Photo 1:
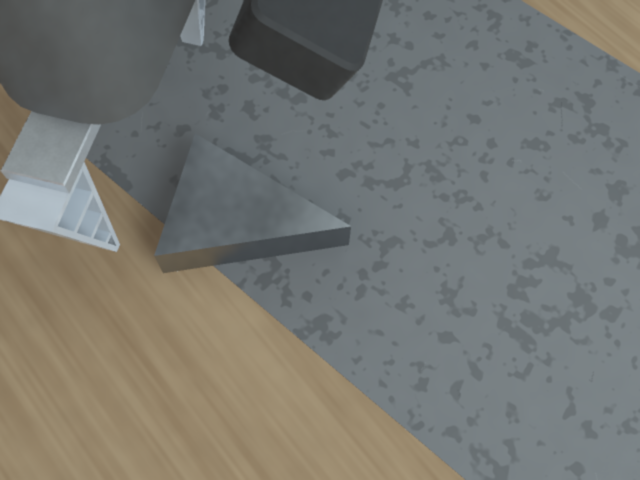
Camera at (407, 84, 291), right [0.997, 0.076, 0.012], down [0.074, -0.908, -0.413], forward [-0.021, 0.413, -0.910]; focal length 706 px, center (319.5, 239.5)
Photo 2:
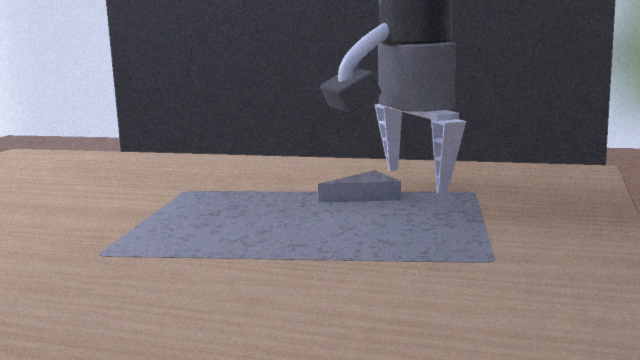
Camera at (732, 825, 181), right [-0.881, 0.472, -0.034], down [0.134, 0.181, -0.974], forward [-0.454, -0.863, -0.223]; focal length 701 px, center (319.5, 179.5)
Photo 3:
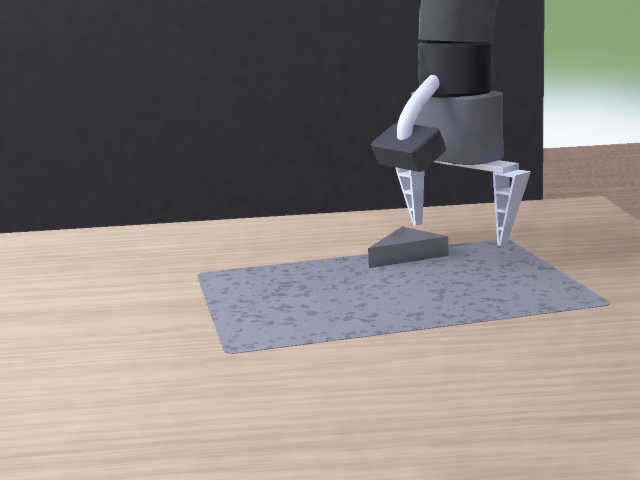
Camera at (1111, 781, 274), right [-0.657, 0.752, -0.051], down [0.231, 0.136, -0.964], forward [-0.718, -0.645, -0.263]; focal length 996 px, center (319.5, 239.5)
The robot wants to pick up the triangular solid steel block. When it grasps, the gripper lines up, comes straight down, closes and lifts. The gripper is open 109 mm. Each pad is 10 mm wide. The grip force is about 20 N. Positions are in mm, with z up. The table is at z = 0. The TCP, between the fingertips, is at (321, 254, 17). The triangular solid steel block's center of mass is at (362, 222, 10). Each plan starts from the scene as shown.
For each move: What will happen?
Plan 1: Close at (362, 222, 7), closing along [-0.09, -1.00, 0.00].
It's held firmly, and lifts cleanly.
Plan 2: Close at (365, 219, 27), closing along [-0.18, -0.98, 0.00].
The fingers miss it, and close on air.
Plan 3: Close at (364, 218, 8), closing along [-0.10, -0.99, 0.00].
It's held firmly, and lifts cleanly.
